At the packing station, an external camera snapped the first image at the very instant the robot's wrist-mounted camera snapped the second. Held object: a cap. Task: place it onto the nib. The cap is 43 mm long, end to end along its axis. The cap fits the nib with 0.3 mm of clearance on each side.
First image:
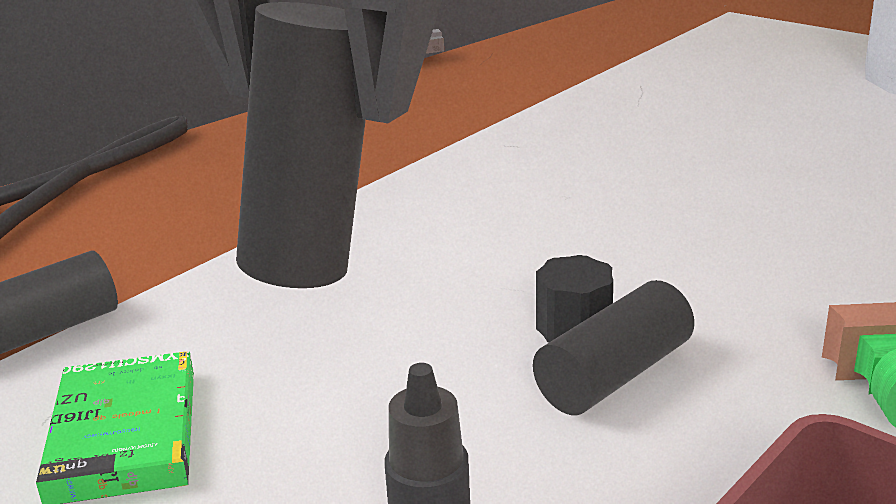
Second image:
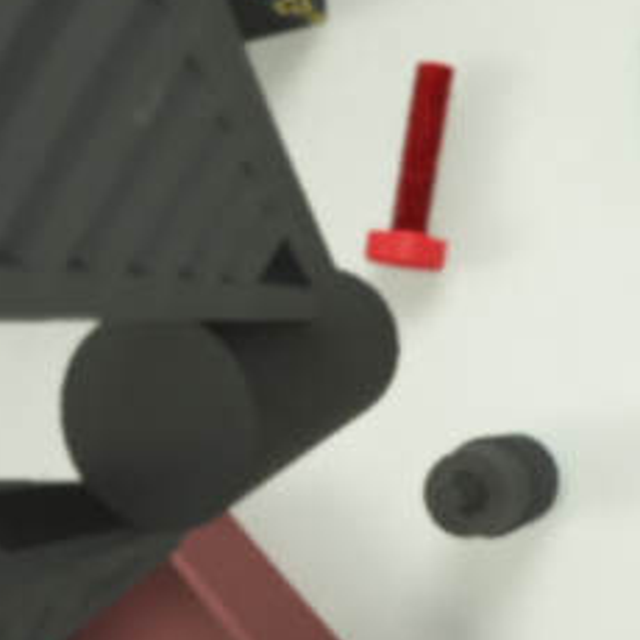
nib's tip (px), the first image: (420, 369)
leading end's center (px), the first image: (292, 265)
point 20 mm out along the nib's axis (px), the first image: (414, 277)
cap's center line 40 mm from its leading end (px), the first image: (315, 33)
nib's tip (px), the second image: (447, 499)
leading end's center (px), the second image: (325, 344)
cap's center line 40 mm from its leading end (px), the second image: (169, 415)
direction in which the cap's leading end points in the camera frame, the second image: [0.12, -0.24, 0.96]
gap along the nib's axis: 27.6 mm
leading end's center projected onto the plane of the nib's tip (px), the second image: (405, 353)
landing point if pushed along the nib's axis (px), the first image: (308, 397)
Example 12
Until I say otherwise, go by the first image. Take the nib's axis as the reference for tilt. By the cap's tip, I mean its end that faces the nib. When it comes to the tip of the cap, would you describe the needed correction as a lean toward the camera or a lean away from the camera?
Away
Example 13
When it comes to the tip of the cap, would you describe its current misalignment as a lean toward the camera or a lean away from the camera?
Toward
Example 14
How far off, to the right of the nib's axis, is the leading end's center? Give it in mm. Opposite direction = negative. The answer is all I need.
-21.2
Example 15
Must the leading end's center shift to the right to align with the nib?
yes
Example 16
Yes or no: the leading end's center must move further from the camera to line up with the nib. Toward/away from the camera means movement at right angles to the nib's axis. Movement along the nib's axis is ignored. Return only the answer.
yes
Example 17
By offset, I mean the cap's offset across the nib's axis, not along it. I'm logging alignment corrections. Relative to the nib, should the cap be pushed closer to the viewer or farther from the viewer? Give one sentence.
It should be pushed farther from the viewer.
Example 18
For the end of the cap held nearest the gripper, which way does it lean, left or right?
right
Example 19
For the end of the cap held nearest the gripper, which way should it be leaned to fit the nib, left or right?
left
